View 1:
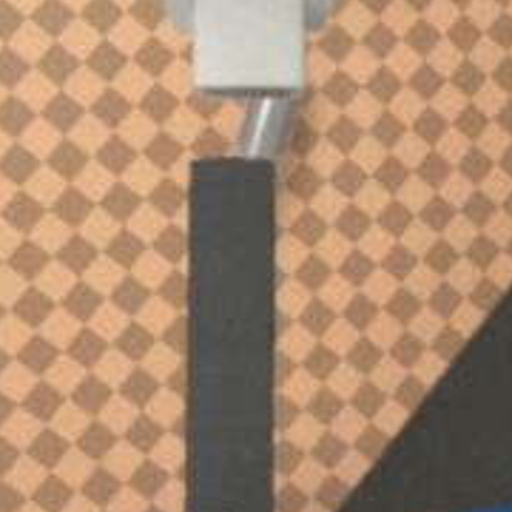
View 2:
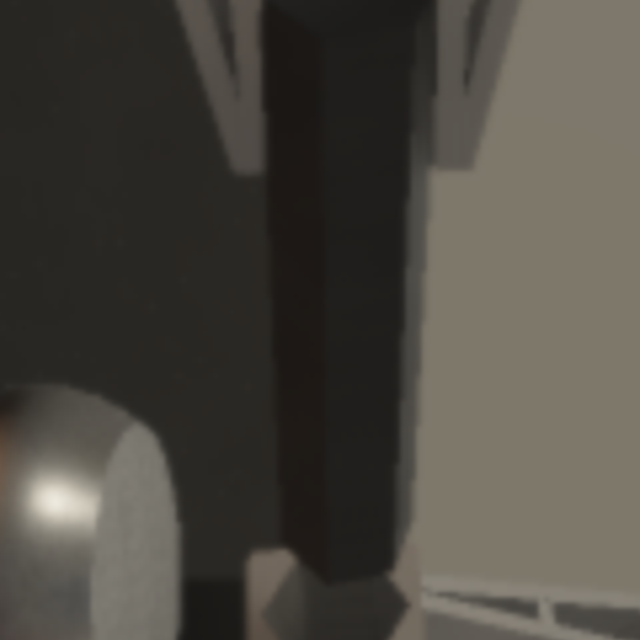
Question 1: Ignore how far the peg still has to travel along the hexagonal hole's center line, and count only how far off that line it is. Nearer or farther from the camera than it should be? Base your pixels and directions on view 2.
farther
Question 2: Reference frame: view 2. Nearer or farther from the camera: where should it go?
nearer
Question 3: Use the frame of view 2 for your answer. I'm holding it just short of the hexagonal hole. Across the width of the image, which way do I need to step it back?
To the left.
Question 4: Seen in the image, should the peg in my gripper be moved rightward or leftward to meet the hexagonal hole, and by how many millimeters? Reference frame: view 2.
Leftward, 2 mm
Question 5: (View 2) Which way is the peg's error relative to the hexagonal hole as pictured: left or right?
Right
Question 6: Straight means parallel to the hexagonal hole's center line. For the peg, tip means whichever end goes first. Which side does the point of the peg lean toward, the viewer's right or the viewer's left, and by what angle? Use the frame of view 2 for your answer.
The viewer's left, 4°
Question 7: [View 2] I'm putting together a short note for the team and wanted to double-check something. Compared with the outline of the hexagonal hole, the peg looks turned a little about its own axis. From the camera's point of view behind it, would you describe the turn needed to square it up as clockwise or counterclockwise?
Clockwise
